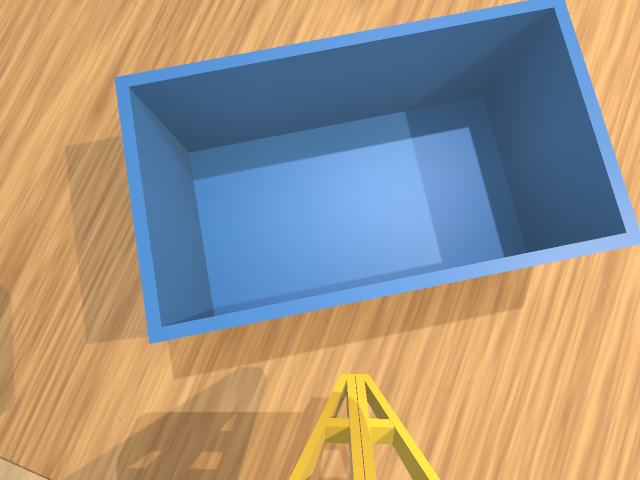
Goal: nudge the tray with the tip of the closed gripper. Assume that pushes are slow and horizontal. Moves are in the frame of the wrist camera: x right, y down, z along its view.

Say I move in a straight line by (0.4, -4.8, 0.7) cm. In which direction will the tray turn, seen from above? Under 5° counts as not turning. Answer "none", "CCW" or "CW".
none
